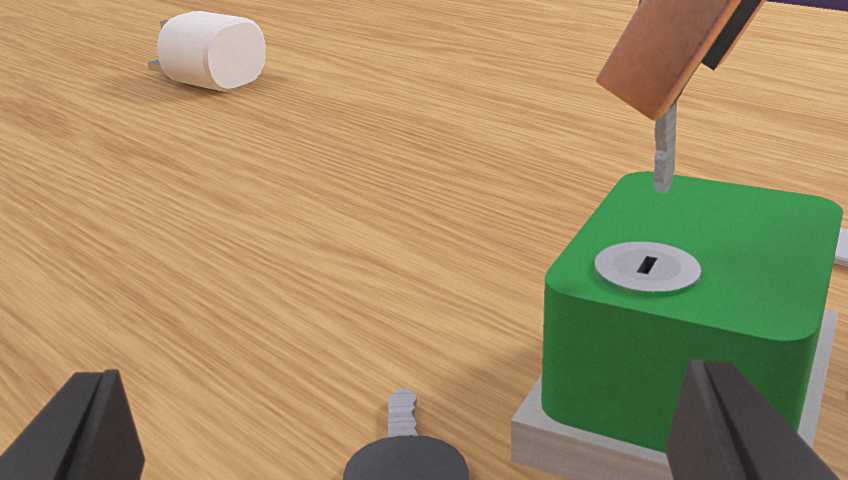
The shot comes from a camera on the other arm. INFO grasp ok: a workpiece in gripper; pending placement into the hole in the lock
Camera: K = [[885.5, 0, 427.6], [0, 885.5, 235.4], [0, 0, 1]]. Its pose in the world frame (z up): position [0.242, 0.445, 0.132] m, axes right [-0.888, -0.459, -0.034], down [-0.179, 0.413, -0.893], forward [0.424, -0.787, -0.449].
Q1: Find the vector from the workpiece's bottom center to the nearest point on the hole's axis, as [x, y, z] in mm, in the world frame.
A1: [0.6, 5.6, 0.0]
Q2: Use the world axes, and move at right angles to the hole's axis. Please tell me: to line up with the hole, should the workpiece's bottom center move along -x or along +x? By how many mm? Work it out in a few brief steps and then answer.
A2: Move right ≈ -1.7 mm, along [-0.98, -0.21, 0.00]
Move to the far side ≈ -5.4 mm, along [0.21, -0.98, 0.00]
x: -1.7 × -0.98 + -5.4 × 0.21 = 0.5 mm
Answer: 0.5 mm +x
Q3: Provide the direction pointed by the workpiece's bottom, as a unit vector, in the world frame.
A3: [-0.05, -0.04, -1.00]
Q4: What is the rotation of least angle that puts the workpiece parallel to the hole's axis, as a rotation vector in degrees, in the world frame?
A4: [2, -3, 0]
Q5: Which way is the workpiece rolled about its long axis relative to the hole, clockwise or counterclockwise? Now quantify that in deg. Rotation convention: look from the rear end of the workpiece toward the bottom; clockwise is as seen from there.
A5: 4 degrees clockwise
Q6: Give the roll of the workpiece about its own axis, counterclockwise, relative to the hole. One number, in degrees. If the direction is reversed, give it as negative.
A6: -4
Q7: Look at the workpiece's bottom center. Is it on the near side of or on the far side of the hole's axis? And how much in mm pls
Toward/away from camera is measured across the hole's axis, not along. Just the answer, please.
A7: 5.4 mm to the far side
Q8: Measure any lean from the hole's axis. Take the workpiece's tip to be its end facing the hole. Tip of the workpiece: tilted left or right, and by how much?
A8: Right by 3°
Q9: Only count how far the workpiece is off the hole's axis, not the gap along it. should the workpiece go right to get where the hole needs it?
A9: no
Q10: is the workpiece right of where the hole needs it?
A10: yes
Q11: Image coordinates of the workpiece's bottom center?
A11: [662, 190]
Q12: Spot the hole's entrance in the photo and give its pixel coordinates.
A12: [647, 265]
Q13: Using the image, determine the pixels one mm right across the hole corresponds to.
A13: 5.1
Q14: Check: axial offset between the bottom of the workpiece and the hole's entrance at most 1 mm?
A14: no
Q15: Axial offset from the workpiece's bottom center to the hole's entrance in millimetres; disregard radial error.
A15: 14.5 mm
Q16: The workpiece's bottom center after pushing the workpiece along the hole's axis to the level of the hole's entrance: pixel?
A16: [656, 253]
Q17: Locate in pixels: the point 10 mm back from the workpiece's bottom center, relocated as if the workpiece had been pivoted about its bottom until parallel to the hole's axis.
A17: [667, 143]
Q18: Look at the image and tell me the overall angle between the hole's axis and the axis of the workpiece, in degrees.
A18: 4
